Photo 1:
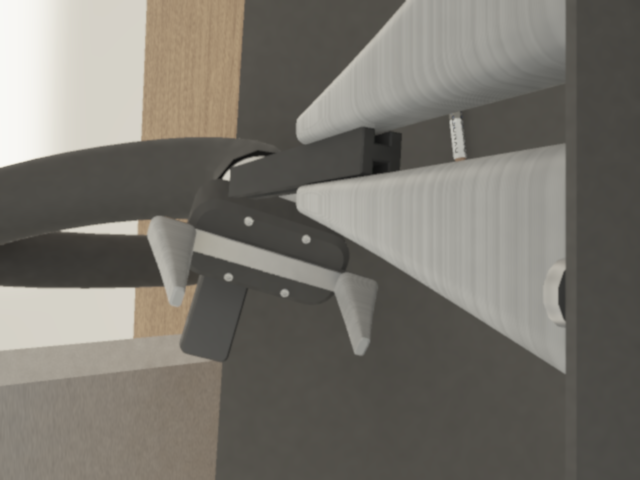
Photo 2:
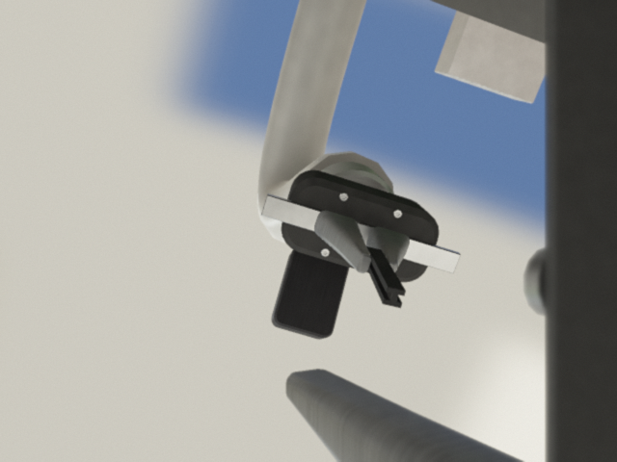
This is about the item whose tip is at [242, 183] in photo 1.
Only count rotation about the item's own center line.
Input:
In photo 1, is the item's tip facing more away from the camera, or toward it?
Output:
Away

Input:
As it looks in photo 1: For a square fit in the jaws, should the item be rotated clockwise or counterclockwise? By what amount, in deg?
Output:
Counterclockwise, 3.8°

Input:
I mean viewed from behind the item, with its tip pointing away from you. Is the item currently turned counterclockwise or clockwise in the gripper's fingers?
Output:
Clockwise
